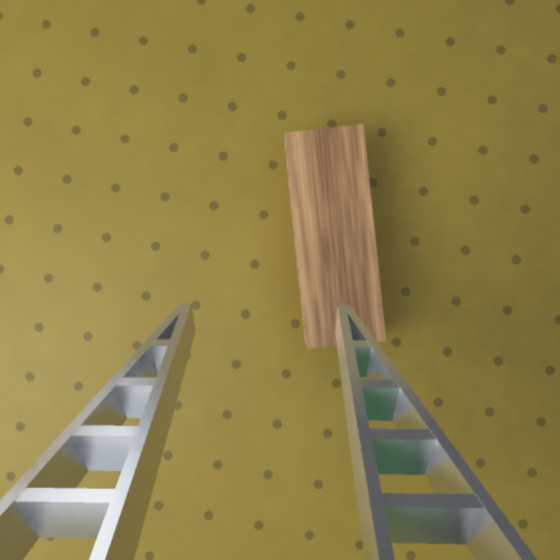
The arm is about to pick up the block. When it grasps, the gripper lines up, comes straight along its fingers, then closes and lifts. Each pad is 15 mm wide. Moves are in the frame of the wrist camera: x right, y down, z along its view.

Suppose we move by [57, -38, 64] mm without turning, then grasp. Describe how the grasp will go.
A finger hits the block on the way in.
